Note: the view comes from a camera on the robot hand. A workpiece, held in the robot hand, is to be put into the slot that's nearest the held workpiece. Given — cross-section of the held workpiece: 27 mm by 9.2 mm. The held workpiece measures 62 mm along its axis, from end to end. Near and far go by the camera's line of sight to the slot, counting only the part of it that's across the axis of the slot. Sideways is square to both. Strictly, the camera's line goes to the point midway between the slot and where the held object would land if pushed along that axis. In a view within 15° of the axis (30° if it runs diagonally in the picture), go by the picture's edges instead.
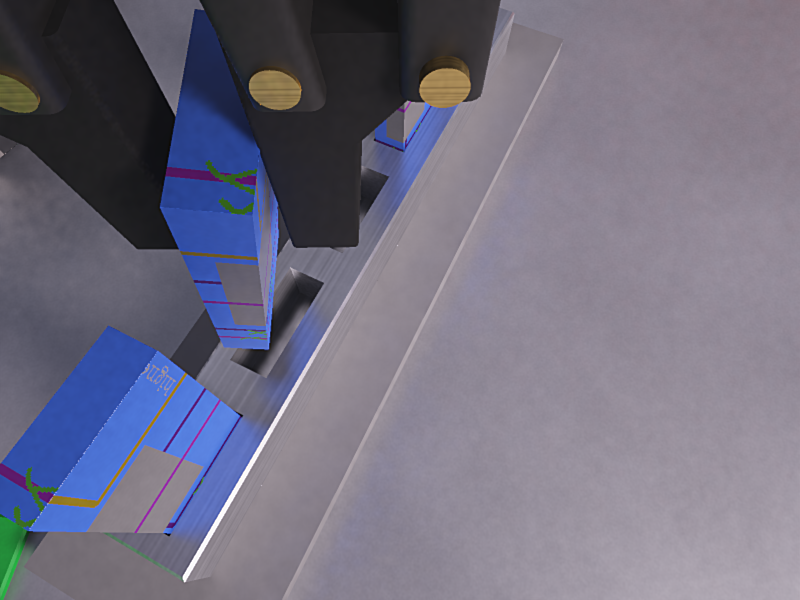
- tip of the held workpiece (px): (252, 289)
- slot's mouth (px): (278, 320)
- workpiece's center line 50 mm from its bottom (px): (231, 163)
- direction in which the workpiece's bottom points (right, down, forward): [-0.20, 0.34, 0.92]
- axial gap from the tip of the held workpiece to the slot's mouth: 15.8 mm
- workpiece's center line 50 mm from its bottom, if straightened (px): (163, 131)
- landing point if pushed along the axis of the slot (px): (267, 316)

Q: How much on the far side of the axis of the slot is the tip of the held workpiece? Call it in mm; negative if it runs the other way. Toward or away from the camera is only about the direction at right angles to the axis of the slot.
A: 2.4

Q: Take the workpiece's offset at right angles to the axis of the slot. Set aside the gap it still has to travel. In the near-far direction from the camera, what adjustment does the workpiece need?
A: Move it nearer the camera.

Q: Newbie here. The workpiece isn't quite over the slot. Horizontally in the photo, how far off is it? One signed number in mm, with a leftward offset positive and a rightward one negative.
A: +1.9 mm

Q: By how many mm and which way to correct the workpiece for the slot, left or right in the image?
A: 1.9 mm right

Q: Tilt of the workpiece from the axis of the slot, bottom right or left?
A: left

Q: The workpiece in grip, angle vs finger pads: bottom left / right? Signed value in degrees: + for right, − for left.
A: -11.8

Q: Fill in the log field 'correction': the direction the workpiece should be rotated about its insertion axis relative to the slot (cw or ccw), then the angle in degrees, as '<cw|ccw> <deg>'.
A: cw 26.6

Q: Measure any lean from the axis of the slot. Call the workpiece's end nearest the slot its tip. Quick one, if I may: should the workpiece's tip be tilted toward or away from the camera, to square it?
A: Toward

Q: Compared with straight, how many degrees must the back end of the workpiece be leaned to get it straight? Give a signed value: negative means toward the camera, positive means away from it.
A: +10.3°
